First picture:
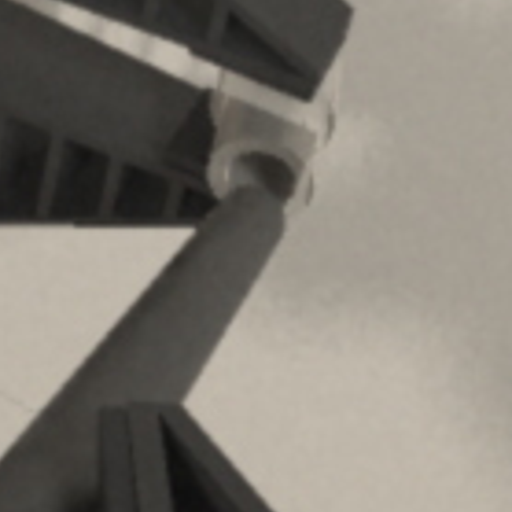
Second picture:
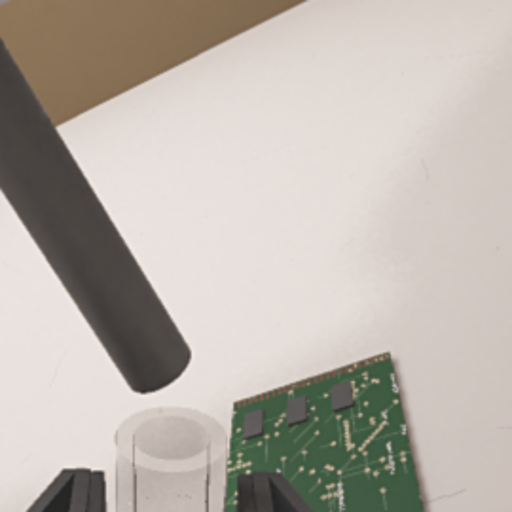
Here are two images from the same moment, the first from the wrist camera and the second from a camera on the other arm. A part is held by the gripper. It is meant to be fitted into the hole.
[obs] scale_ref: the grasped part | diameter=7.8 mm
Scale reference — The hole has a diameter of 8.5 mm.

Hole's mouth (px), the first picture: [260, 180]
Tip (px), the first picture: [251, 219]
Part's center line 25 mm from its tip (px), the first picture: [216, 268]
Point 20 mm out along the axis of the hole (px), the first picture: [240, 296]
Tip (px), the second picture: [159, 366]
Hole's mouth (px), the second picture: [171, 437]
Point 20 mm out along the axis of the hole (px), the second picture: [171, 268]
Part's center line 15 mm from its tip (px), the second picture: [91, 259]
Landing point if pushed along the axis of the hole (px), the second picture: [159, 438]
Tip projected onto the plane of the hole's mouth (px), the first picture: [259, 171]

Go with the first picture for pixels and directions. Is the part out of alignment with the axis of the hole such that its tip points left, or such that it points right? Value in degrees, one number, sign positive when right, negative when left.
+6

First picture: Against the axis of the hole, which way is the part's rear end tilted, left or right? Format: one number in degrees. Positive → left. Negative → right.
+6

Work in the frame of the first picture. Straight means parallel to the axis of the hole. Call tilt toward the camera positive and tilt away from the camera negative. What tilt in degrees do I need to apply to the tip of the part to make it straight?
+28°

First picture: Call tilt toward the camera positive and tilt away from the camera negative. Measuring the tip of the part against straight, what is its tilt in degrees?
-28°

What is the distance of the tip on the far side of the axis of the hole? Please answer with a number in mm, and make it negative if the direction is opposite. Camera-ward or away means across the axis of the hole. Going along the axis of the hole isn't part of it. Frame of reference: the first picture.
-1

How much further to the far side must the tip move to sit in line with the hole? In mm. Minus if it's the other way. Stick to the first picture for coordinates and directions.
+1

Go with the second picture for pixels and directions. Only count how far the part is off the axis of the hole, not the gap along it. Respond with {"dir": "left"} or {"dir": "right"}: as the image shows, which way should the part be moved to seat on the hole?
{"dir": "right"}
